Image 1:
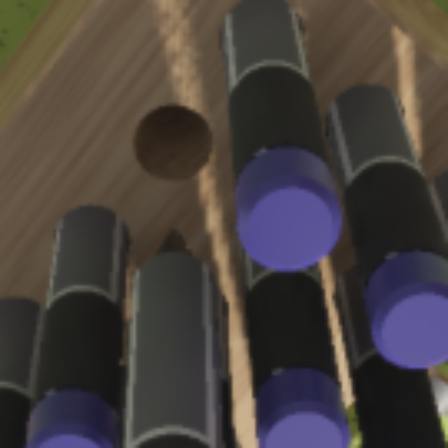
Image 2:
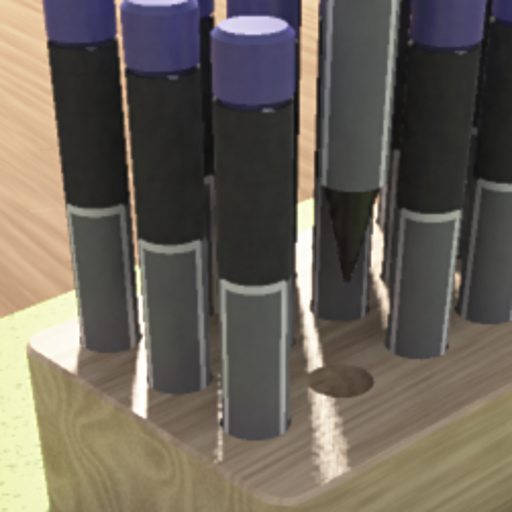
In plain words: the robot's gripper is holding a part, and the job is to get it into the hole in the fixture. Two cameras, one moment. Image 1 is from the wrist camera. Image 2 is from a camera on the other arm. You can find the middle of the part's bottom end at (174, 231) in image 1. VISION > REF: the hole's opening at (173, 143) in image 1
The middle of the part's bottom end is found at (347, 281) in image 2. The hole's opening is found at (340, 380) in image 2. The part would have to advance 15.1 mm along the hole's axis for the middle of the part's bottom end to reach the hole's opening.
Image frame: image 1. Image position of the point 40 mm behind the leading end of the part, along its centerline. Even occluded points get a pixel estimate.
(173, 383)
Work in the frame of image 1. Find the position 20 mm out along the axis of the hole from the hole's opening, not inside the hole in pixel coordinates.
(173, 202)
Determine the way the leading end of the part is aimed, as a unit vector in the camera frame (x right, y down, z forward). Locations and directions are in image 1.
[0.00, -0.61, 0.79]
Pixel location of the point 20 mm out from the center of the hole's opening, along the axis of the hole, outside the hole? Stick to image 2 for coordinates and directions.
(345, 270)
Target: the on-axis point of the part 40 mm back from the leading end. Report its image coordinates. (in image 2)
(360, 20)
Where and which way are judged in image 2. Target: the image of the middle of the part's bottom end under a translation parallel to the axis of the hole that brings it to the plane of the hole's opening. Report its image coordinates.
(343, 362)
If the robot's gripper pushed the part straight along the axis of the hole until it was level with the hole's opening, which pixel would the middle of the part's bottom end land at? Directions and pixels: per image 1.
(174, 186)
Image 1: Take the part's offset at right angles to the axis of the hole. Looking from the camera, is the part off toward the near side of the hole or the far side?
Far side
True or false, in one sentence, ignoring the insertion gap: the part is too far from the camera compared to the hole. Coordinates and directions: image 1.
True, it is too far from the camera.
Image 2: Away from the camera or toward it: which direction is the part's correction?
Toward the camera.
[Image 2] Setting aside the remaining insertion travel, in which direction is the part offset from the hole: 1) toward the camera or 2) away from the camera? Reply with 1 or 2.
2
